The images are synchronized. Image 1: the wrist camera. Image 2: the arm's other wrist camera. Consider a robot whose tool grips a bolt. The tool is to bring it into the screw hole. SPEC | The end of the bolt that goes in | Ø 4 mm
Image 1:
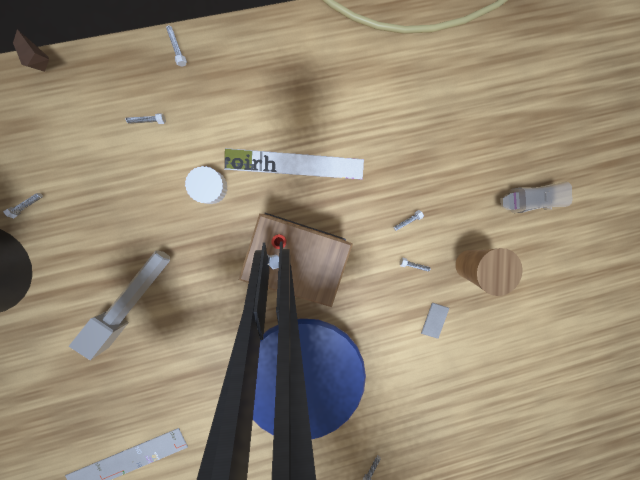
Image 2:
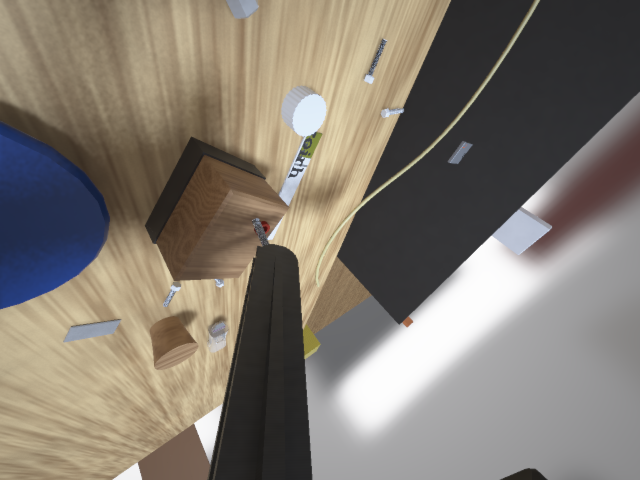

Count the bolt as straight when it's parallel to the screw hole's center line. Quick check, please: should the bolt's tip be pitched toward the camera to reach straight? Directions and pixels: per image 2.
No
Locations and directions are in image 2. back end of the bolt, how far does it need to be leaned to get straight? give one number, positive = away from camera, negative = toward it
-17°
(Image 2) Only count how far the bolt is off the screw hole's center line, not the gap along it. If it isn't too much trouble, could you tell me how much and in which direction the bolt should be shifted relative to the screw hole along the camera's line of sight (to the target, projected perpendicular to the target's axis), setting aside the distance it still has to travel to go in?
12.1 mm away from the camera
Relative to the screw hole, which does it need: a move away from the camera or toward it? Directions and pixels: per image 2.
away
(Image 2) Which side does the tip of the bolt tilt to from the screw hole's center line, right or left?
right
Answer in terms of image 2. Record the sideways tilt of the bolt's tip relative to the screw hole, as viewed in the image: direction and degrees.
Right, 14°
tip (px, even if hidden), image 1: x=263, y=256
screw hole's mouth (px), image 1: x=278, y=241
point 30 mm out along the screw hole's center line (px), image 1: x=273, y=247
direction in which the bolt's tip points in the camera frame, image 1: [-0.44, -0.06, 0.89]
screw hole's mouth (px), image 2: x=263, y=230
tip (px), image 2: x=255, y=219
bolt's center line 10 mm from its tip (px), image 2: x=262, y=237
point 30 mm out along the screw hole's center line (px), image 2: x=293, y=268
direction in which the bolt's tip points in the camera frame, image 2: [-0.42, -0.89, 0.20]
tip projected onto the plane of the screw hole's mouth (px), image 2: x=254, y=218
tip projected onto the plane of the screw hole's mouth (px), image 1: x=263, y=256
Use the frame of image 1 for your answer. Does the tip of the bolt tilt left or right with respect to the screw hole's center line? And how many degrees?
22° left
